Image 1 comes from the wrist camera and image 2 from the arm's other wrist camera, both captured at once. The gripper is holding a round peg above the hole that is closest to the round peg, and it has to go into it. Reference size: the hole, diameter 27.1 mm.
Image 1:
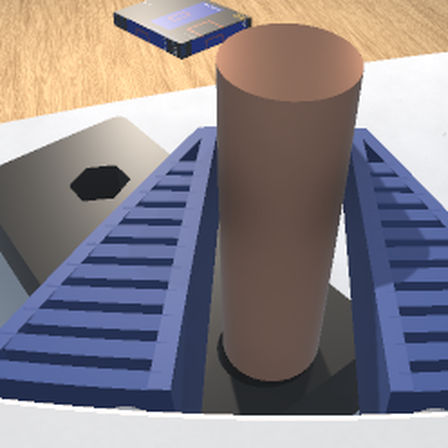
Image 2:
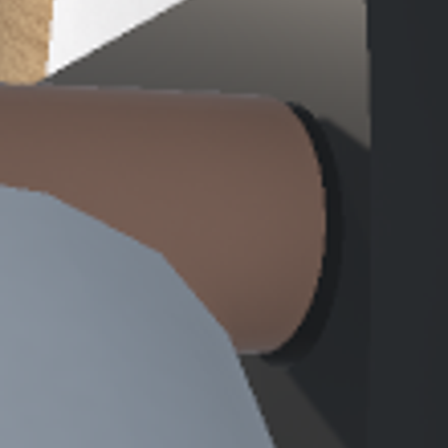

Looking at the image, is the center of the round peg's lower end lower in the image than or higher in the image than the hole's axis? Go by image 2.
higher
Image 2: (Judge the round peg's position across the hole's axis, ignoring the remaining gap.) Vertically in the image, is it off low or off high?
High
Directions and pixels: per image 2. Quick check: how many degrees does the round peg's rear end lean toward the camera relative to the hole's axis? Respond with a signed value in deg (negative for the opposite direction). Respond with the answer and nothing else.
6
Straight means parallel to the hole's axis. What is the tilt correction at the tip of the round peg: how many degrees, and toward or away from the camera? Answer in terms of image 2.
6° toward the camera
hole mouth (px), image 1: [266, 347]
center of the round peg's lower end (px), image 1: [270, 339]
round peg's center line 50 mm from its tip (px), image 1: [279, 211]
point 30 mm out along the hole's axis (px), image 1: [264, 271]
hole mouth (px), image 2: [282, 235]
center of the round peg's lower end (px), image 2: [256, 224]
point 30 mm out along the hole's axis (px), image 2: [2, 226]
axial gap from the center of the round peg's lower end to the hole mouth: 3.4 mm
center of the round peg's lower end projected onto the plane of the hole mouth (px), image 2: [286, 225]
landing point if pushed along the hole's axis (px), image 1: [270, 347]
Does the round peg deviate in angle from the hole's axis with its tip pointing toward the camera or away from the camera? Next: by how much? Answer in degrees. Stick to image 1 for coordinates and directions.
away, 5 deg
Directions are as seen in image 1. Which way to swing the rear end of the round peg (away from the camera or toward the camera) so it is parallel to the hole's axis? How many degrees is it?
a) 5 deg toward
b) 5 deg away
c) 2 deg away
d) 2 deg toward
b
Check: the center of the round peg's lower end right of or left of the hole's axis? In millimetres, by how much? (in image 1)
right, 1.3 mm
